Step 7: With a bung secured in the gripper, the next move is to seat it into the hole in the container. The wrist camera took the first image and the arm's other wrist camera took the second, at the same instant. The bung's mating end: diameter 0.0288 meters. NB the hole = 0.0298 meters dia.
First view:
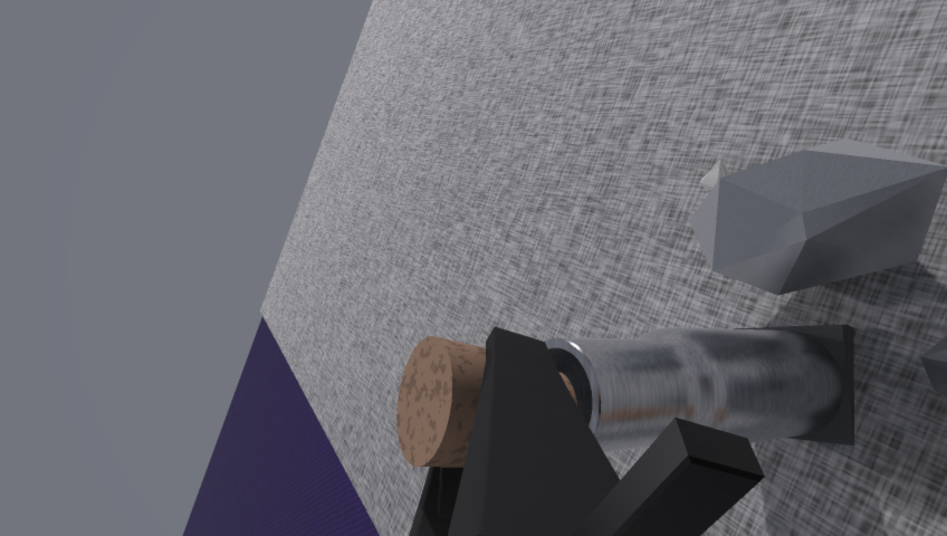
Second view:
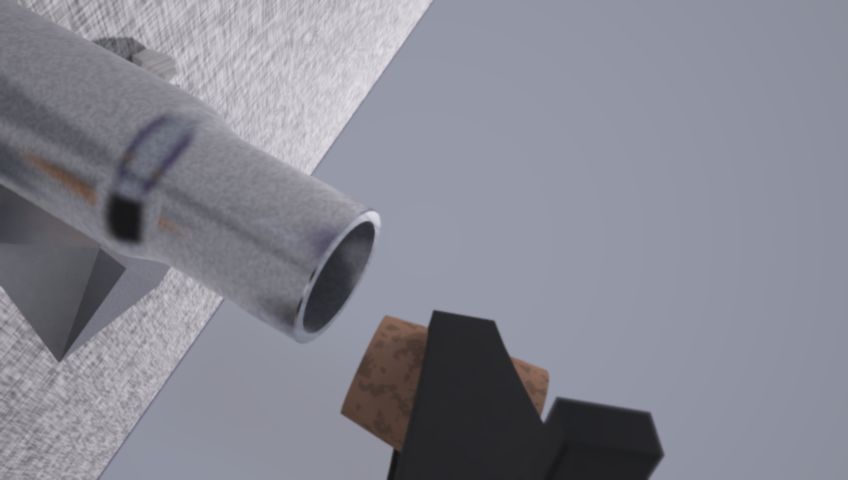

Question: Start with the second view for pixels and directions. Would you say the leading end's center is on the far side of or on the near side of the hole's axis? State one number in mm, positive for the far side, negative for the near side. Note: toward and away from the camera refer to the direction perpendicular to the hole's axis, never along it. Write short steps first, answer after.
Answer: The second view: leading end at (363,363), hole at (340,277)
The first view: leading end at (549,414), hole at (556,397)
Let g be the gap along the axis, d the offset away from the second view's camera, and s the offset downward in the second view
s ≈ 14.2 mm
In the second view it looks 14.0 mm out along the axis: 0.96 g + 0.29 d - 0.01 s = 14.0
In the first view it looks 4.4 mm across the axis (down is positive): -0.99 d + 0.15 s = 4.4
Solving: g = 15.4 mm, d = -2.3 mm
=> -2.3
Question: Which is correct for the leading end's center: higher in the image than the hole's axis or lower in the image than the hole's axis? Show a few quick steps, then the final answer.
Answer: Leading end at (363,363), hole at (340,277)
Gap along the axis ≈ 15.5 mm
Pushed straight in, it lands at (306,329)
Its miss has a component of 62.2 px toward the bottom of the picture
Scale that way ≈ 4.38 px/mm
Offset = 62.2 / 4.38 = 14.2 mm
=> lower
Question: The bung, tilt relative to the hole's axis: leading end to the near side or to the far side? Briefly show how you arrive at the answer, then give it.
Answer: If it were straight, the bung would be seen about 78° from end-on
It's seen about 86° from end-on
Its tail end leans 86 - 78 = 8° to the far side, so its leading end points to the near side
=> near side
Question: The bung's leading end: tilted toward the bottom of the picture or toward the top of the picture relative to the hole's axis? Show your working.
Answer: Leading end at (363,363)
10 mm back along its center line: (404,382)
If it were straight, that would be at (402,386)
The difference has a component of 4.4 px toward the top of the picture
At about 4.61 px/mm, that's 4.4 / 4.61 = 1.0 mm
Its tail end leans asin(1.0 / 10) = 6° that way, so its leading end points toward the bottom of the picture
=> down
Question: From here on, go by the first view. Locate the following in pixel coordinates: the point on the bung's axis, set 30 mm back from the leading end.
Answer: (450,402)
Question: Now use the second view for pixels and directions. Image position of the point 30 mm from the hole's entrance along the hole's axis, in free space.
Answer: (452,340)
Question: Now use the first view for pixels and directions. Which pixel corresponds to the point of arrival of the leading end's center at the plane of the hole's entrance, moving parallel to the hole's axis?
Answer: (590,410)
